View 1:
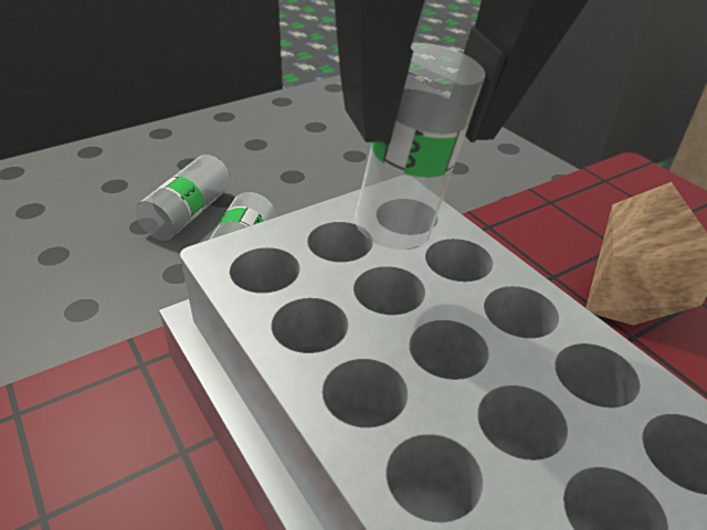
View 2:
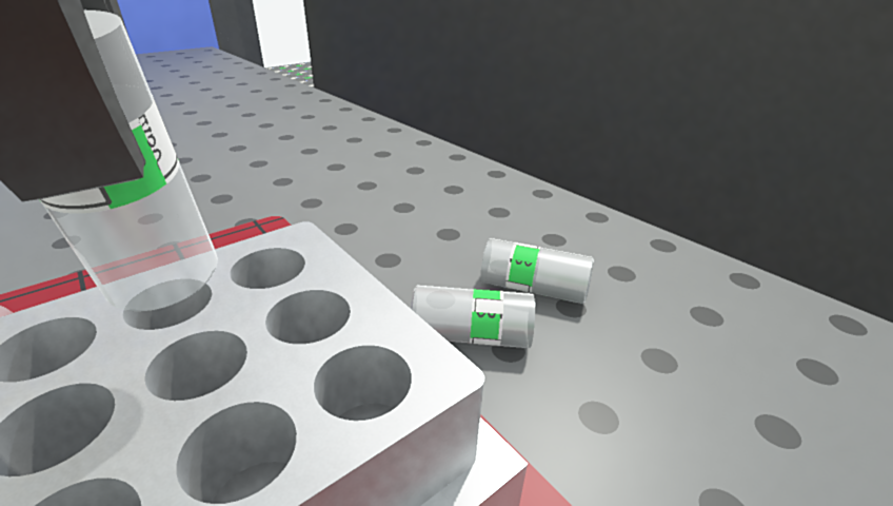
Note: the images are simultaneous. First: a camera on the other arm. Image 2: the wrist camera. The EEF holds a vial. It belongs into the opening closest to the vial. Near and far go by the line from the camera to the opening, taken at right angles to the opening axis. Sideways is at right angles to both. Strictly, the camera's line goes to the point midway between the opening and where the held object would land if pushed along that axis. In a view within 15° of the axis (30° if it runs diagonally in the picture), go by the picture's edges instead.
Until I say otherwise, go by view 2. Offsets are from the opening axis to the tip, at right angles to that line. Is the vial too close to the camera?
No.
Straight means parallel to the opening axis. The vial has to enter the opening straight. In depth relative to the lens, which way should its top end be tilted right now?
Away from the lens
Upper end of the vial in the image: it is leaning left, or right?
left
